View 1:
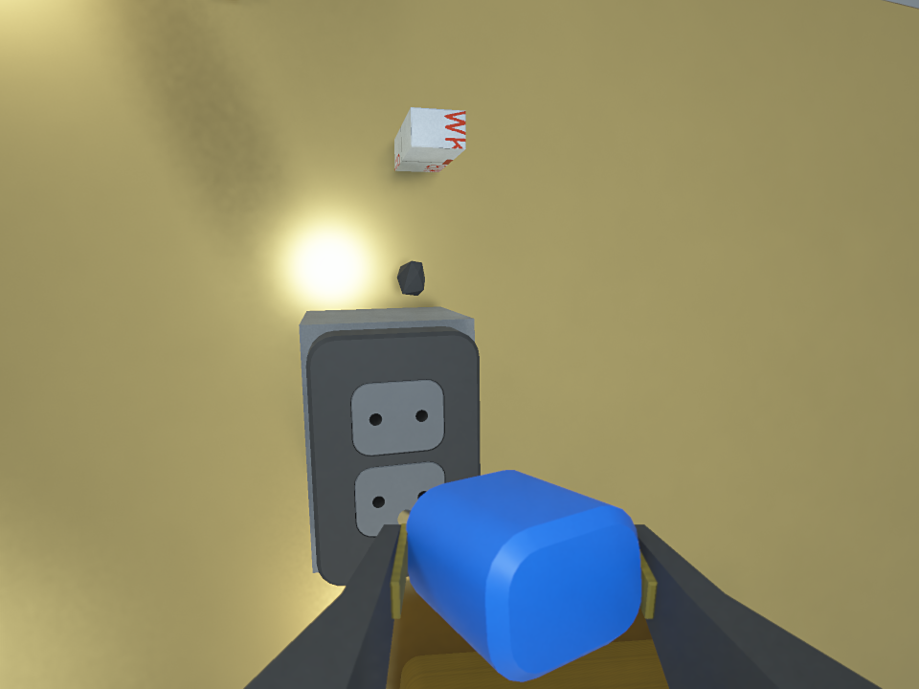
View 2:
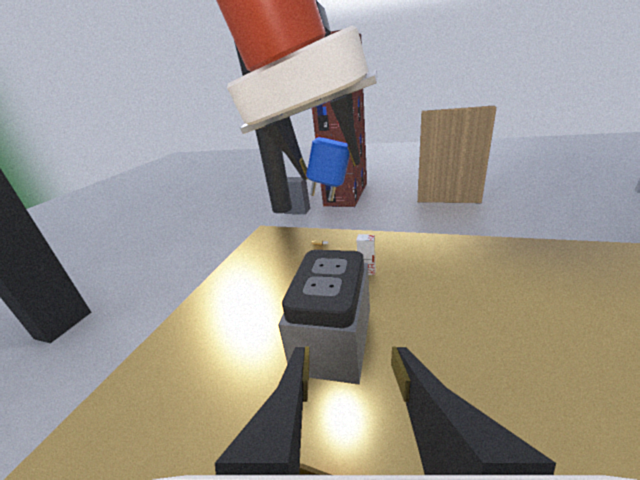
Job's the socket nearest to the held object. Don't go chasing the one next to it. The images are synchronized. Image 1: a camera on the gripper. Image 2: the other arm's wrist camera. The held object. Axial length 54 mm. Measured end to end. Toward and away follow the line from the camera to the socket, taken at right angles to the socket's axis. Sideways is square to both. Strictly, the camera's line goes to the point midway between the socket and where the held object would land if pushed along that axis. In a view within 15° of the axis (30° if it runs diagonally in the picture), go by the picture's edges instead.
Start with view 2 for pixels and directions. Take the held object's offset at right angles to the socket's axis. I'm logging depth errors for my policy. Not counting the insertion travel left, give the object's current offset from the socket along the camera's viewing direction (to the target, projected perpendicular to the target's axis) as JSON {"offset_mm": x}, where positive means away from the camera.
{"offset_mm": -2}
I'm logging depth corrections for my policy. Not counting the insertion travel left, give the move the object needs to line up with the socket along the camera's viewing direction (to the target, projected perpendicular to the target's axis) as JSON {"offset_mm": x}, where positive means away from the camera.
{"offset_mm": 2}
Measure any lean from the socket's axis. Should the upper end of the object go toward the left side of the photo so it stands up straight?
Yes
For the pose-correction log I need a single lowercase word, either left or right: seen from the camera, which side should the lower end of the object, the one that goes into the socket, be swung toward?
right
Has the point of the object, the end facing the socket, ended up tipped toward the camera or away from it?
Toward the camera
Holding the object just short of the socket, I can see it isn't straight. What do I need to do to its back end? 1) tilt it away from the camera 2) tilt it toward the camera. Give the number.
2
